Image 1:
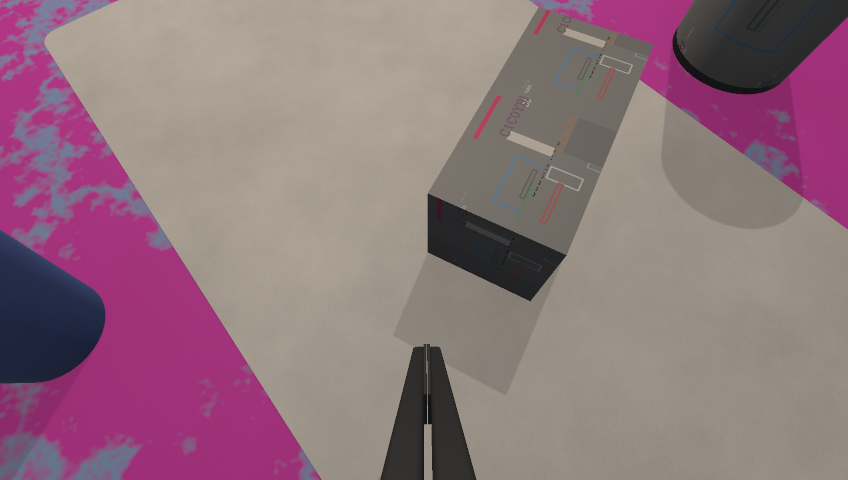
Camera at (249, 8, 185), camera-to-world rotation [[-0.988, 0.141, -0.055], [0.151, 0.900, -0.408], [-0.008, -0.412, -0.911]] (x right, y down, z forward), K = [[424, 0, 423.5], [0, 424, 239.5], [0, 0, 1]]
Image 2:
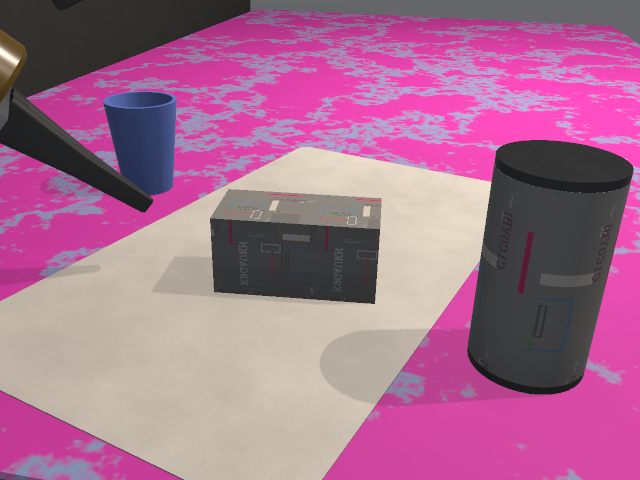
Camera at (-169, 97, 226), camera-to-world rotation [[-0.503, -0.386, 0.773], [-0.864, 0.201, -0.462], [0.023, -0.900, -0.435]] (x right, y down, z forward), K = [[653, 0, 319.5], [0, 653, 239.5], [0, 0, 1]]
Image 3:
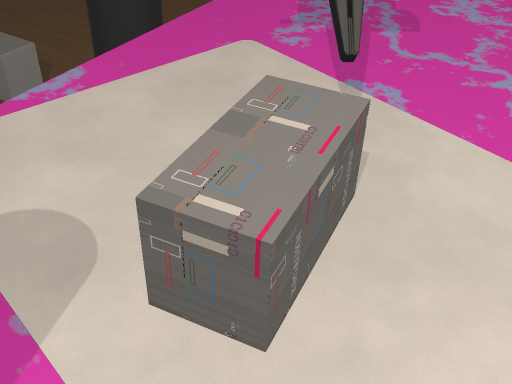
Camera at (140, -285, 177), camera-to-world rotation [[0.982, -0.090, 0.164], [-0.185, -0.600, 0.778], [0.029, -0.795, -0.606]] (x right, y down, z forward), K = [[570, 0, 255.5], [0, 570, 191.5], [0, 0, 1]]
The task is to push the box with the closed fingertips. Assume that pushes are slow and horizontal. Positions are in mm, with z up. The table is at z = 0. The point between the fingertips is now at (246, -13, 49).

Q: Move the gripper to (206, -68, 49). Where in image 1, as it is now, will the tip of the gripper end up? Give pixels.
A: (511, 191)

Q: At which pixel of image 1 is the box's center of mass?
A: (534, 154)

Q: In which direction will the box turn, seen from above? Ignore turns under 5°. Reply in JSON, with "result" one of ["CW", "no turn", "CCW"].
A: {"result": "no turn"}
